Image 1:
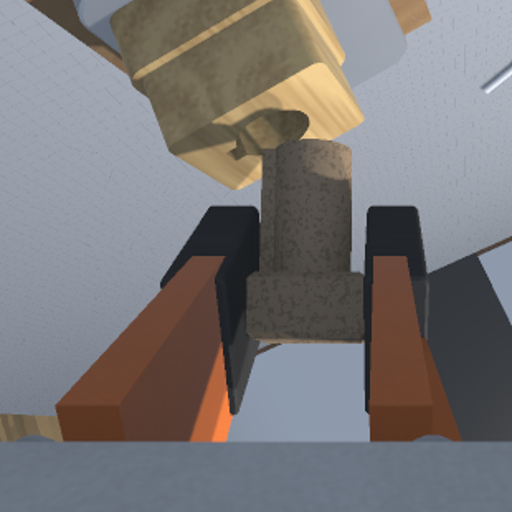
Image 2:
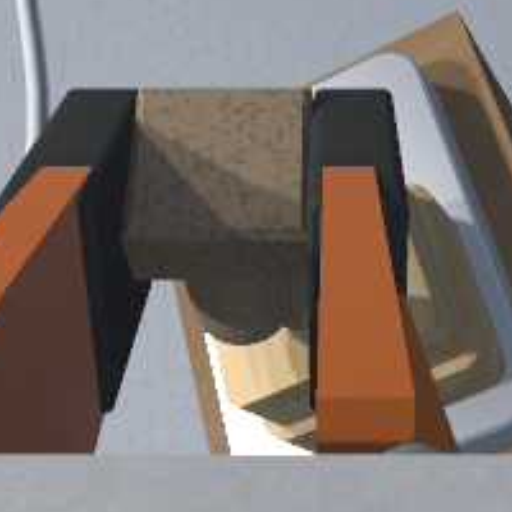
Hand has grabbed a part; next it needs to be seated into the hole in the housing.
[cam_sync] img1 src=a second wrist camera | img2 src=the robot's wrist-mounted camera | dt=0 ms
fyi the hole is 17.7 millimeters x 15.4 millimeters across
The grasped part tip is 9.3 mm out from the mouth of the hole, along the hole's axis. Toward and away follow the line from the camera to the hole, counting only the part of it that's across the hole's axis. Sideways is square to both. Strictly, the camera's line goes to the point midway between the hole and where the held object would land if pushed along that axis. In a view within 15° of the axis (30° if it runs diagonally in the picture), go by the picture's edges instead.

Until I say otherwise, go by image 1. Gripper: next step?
Tilt the part's rear end 23 degrees to the right and 7 degrees nearer to the camera, pivoting on its leading end. Roll it 15 degrees anticlockwise, as seen from its rear end. Shift the part 5.8 mm to the left and 4.5 mm further from the camera. Then slide it straight in.
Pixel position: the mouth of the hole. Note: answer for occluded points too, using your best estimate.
[273, 133]
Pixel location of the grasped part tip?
[314, 151]
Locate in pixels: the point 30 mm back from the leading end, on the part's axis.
[311, 309]
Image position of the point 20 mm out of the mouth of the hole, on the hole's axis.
[310, 220]
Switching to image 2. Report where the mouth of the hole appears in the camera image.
[306, 279]
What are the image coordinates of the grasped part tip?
[243, 297]
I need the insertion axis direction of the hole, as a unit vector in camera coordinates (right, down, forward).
[0.39, 0.36, 0.85]
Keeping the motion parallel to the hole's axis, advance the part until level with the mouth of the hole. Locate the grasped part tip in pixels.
[272, 315]
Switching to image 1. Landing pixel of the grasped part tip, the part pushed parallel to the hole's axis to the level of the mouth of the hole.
[296, 111]
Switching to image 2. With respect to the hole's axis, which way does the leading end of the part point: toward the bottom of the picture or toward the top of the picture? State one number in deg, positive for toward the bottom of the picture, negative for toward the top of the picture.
+20
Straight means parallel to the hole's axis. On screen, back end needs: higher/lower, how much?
Lower, 20°
